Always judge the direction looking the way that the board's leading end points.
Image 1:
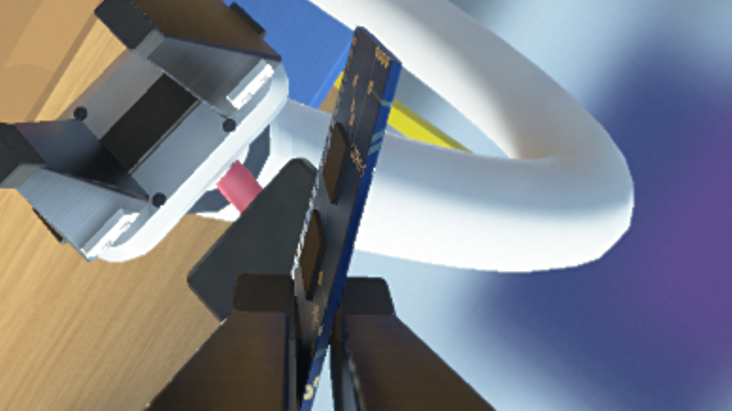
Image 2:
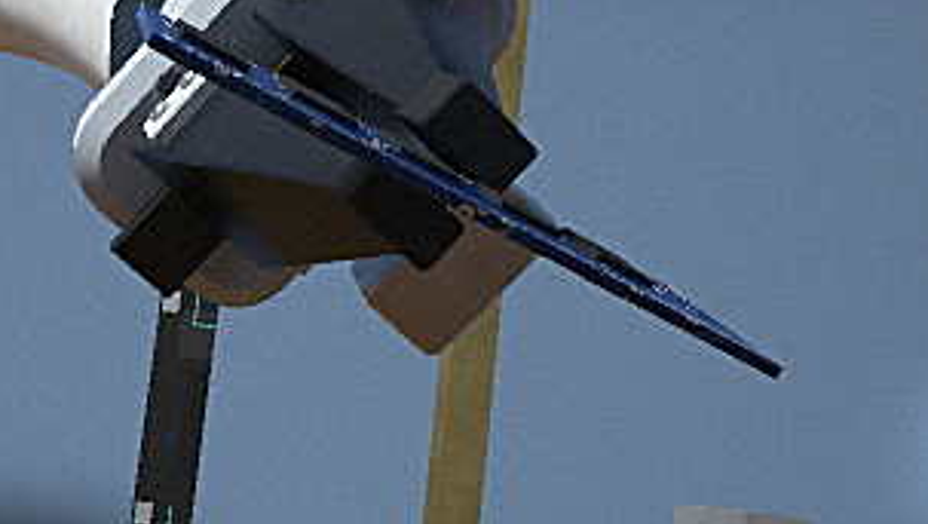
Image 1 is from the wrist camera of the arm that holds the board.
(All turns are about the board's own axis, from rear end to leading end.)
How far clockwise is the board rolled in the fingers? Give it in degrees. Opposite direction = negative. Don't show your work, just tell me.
15
